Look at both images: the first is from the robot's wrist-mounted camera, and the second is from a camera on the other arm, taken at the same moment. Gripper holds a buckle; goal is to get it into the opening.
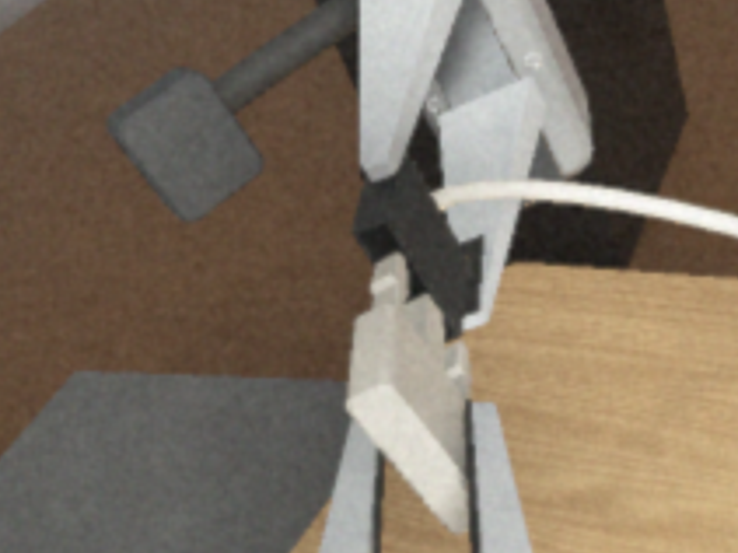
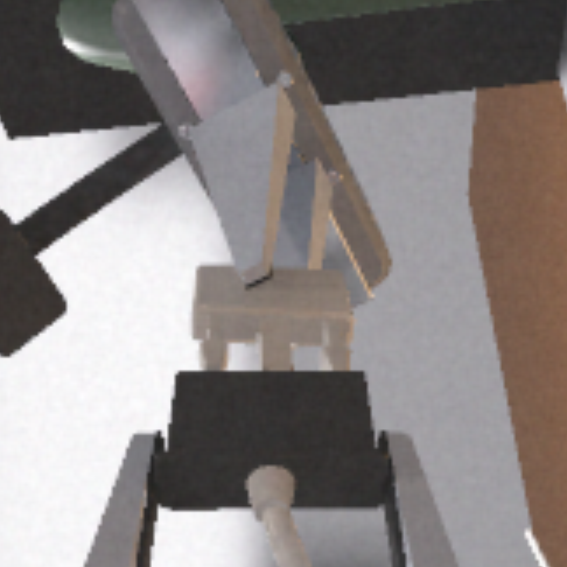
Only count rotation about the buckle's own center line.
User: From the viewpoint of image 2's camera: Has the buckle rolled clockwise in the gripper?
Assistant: yes
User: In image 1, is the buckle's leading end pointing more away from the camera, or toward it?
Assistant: away
